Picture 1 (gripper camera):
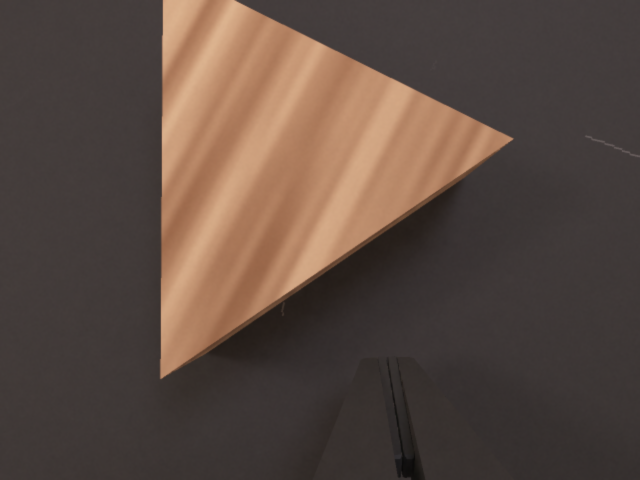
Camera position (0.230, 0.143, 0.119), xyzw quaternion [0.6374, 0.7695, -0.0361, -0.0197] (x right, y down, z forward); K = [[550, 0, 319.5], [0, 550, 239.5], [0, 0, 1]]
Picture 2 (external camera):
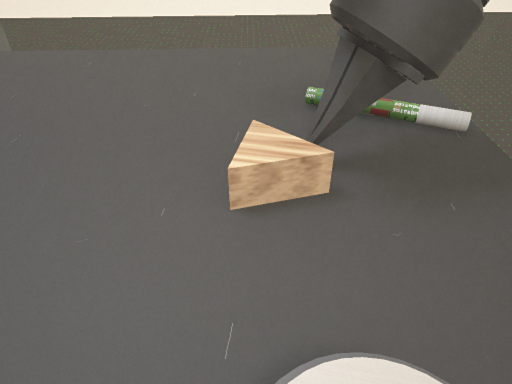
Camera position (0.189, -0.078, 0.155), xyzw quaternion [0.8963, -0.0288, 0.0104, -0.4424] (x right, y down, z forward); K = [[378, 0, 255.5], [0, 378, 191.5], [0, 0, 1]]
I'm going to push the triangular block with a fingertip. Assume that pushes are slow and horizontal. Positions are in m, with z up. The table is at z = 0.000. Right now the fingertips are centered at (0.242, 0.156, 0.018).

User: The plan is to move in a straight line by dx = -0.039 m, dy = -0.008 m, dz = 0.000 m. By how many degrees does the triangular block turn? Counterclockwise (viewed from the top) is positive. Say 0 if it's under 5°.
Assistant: 27
